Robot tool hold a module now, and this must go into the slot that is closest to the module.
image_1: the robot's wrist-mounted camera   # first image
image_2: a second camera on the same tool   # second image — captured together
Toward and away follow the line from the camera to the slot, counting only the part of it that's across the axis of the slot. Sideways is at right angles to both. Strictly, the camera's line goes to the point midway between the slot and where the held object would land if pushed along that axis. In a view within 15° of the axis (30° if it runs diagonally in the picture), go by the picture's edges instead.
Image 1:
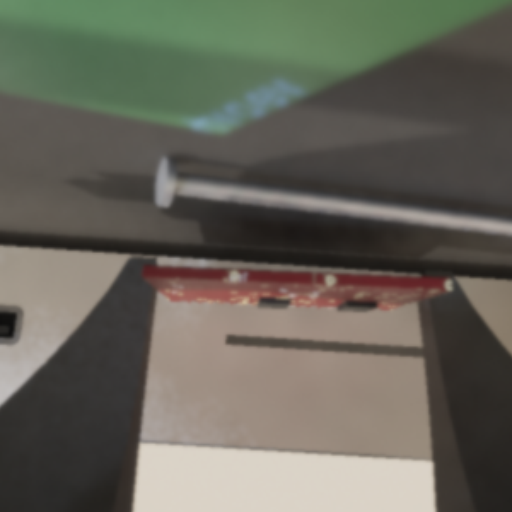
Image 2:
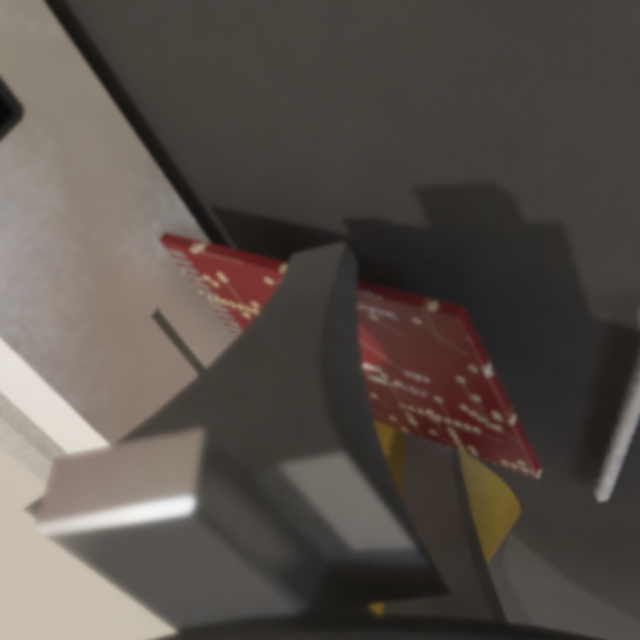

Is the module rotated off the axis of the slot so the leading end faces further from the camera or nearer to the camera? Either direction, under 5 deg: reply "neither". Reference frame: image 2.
neither
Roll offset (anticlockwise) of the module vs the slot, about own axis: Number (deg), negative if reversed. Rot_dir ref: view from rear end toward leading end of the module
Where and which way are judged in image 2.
1
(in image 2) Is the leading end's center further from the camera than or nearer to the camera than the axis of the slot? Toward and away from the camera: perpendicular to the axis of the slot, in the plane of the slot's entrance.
nearer
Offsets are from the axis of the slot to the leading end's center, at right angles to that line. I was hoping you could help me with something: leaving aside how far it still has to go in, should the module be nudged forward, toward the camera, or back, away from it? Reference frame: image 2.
back
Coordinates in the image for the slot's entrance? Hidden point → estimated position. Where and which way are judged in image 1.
(334,346)
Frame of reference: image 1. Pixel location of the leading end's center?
(279,302)
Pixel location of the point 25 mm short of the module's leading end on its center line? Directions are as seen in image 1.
(287,292)
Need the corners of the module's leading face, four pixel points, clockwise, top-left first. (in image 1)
(172,293), (386,302), (386,310), (171,301)
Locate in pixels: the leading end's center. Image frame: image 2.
(222,314)
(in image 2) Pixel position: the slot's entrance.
(213,384)
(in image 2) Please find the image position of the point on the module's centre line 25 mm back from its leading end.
(346,352)
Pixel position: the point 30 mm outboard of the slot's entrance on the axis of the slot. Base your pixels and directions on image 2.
(359,438)
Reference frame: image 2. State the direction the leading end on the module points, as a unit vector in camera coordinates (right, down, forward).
[-0.81, -0.13, 0.57]
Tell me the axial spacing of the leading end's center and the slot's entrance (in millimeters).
2.9
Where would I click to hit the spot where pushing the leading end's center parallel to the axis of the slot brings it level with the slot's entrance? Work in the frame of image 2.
(209,310)
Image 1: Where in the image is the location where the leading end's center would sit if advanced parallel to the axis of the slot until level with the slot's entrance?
(278,302)
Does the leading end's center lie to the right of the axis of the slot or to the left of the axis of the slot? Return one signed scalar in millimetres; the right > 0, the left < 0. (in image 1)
-10.4
